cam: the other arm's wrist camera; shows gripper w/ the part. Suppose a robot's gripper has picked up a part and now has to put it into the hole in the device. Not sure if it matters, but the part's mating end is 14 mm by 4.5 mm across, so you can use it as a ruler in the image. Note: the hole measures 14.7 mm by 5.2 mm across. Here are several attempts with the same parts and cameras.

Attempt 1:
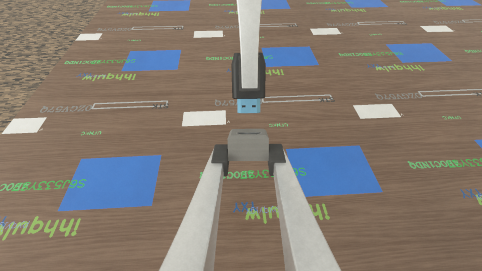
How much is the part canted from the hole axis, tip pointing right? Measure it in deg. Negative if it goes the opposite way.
0

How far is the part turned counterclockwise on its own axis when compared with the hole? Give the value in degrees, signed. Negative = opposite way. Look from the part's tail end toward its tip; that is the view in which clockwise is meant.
0

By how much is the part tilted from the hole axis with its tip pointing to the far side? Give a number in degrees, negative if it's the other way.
0

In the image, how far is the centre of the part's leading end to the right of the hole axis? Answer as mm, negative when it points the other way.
0.0
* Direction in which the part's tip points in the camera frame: [0.02, 0.97, 0.23]

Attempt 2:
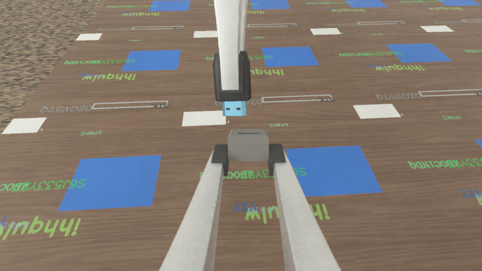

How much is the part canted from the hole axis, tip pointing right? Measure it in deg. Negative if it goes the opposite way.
2

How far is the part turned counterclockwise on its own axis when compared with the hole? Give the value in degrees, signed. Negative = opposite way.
-11

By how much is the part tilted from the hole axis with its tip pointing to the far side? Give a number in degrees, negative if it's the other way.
3

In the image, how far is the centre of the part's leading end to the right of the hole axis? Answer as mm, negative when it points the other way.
-8.6
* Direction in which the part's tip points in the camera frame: [0.05, 0.96, 0.27]

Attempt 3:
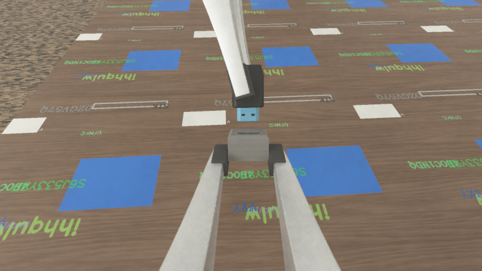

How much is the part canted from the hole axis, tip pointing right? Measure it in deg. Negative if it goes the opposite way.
0

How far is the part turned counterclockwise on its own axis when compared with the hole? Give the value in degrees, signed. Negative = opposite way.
2

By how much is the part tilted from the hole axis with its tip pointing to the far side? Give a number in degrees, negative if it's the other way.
-3

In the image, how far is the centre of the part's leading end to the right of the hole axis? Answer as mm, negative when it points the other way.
-0.5
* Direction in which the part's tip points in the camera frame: [0.01, 0.98, 0.18]

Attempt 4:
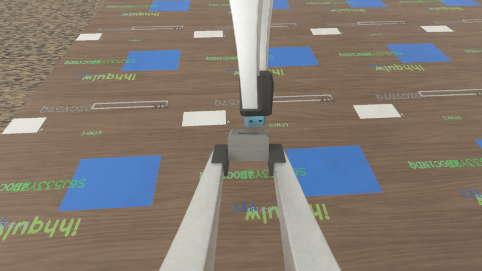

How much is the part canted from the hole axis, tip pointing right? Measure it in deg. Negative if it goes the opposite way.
-2

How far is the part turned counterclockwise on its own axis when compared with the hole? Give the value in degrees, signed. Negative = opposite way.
7

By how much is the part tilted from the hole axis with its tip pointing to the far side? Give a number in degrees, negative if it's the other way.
18

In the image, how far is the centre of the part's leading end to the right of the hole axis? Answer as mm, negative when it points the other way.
3.9
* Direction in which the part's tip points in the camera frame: [-0.01, 0.85, 0.52]
